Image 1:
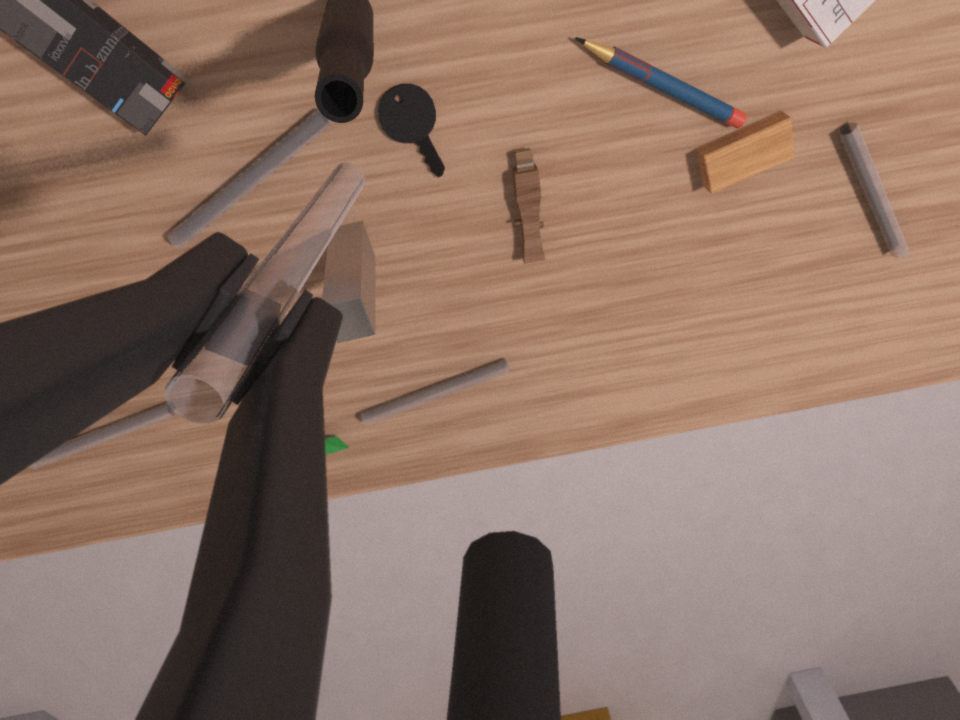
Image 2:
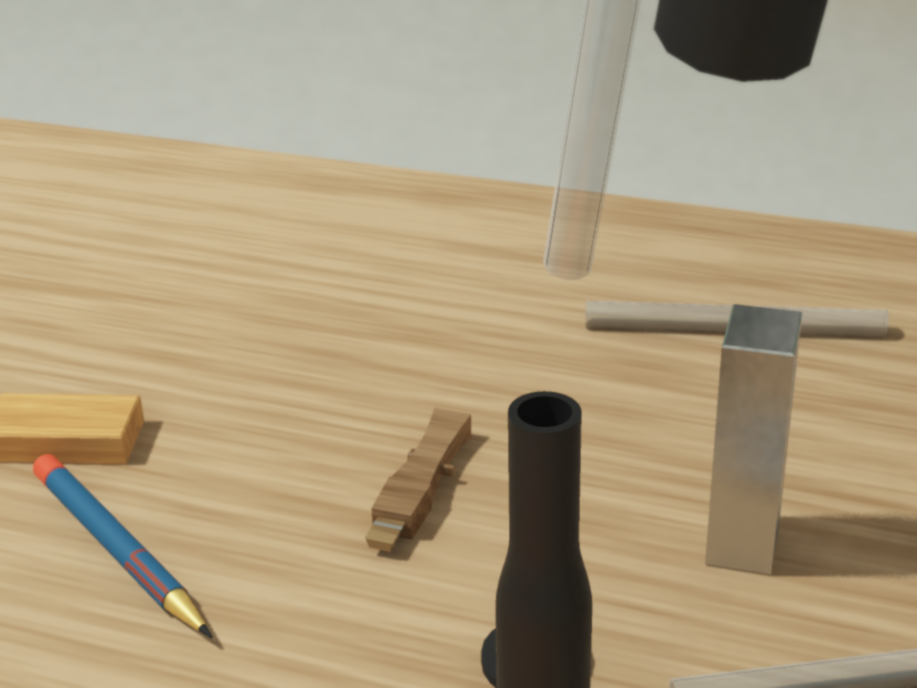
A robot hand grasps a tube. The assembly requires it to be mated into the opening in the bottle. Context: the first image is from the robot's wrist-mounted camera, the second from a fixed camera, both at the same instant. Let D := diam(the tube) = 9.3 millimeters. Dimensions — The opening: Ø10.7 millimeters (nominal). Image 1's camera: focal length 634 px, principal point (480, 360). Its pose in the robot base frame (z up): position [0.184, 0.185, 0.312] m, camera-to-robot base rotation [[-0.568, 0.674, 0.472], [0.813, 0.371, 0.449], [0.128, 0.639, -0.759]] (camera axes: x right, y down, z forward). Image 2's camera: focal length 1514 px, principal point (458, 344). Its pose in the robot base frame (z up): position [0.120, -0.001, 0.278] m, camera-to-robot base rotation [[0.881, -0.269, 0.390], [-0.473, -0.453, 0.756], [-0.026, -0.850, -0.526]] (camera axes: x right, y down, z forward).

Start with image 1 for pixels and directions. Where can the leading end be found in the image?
(348, 178)
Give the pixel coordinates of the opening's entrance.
(339, 99)
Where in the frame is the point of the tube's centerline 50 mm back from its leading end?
(297, 251)
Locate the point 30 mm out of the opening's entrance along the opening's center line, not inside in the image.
(334, 136)
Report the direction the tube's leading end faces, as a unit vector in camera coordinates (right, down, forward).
[0.05, -0.56, 0.83]
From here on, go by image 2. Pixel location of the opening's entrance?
(544, 411)
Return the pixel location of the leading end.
(567, 264)
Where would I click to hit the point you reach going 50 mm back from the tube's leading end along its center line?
(606, 37)
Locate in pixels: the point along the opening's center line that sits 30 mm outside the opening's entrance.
(545, 276)
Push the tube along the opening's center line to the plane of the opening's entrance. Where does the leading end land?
(565, 373)
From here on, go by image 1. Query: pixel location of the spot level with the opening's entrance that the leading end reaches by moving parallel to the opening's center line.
(350, 145)
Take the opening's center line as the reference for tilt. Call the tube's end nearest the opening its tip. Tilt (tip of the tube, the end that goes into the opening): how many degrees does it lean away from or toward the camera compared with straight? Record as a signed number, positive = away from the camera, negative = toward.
3.6°
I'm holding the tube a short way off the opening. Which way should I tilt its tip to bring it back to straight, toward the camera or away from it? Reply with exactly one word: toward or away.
toward
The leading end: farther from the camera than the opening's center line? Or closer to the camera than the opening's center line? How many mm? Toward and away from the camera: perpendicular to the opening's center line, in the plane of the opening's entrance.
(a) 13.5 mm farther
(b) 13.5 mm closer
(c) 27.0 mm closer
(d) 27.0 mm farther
a
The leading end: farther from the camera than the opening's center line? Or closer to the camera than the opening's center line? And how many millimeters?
farther, 13.5 mm
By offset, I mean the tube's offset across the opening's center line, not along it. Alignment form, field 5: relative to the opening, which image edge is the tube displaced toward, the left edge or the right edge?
Right edge
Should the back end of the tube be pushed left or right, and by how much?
Right, 11.4°
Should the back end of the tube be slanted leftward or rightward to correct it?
It should be slanted rightward.
